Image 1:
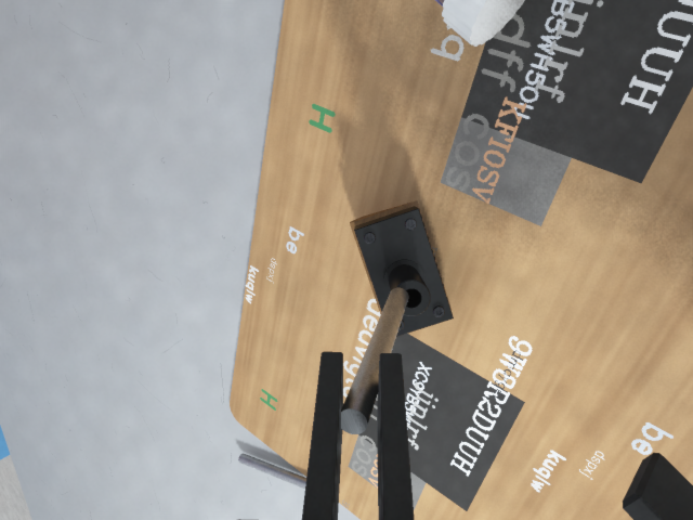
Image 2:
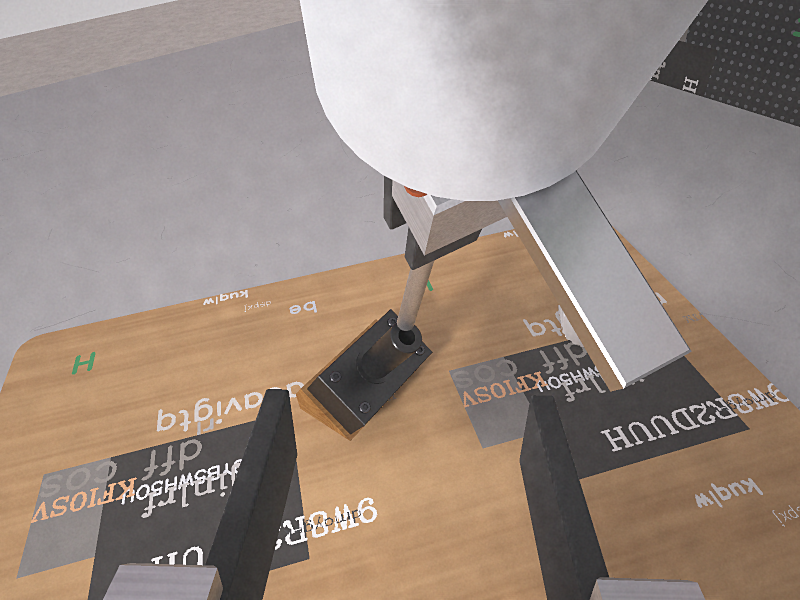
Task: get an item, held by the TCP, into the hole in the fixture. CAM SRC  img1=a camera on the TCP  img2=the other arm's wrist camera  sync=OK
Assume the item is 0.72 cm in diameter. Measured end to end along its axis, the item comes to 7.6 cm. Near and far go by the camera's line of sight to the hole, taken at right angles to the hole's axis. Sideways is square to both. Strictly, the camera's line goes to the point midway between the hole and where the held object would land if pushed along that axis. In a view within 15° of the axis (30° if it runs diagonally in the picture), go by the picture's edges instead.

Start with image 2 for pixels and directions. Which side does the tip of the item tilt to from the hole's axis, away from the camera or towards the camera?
away

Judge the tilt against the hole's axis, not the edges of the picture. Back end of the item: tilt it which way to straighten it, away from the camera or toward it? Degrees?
Away from the camera, 7°

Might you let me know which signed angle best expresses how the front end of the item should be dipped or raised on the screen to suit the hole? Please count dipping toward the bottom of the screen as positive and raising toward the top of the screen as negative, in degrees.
-14°

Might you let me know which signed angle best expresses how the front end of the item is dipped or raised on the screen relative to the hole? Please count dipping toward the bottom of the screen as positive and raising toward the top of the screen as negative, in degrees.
+14°
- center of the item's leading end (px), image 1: (399, 296)
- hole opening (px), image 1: (411, 298)
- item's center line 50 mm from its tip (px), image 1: (373, 365)
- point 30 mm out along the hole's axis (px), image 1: (420, 319)
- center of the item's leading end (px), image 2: (405, 323)
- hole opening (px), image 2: (406, 336)
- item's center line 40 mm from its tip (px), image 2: (421, 268)
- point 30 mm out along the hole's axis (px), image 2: (439, 307)
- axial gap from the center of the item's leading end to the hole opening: 2.2 mm
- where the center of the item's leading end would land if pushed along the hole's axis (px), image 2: (403, 325)
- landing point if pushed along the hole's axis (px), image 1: (398, 295)
